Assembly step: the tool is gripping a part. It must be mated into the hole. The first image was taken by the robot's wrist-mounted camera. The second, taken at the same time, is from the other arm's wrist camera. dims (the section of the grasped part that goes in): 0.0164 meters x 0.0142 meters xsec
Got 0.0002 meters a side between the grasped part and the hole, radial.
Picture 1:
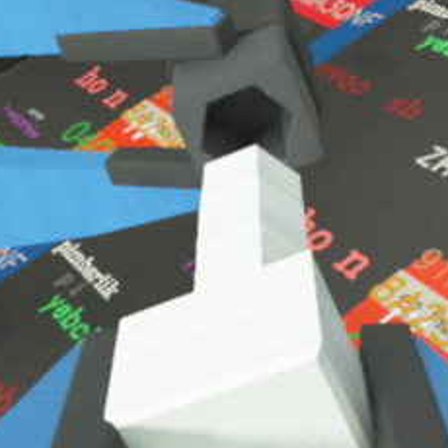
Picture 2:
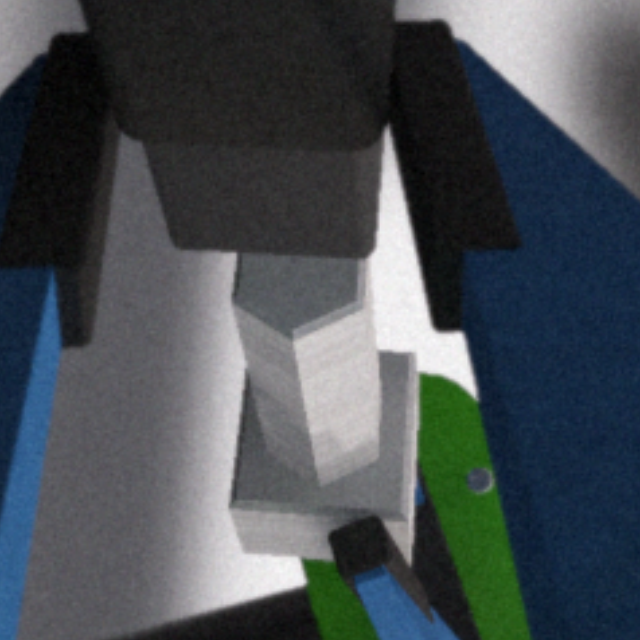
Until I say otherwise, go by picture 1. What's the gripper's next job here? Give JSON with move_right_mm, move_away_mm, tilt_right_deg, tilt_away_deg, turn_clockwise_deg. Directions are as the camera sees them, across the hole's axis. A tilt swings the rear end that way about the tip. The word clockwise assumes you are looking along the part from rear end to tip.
{"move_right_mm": 0.0, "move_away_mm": -0.1, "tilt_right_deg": 0, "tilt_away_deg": 0, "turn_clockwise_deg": 0}
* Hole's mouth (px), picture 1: (247, 132)
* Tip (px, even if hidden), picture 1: (249, 192)
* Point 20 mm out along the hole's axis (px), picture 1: (248, 183)
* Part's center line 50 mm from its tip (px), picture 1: (254, 386)
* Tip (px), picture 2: (300, 266)
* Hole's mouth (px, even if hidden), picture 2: (283, 153)
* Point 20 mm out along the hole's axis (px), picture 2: (298, 253)
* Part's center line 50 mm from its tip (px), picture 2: (327, 441)
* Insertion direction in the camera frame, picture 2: [-0.09, -0.60, -0.79]
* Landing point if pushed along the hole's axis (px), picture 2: (282, 153)
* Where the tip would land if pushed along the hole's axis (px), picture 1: (247, 132)
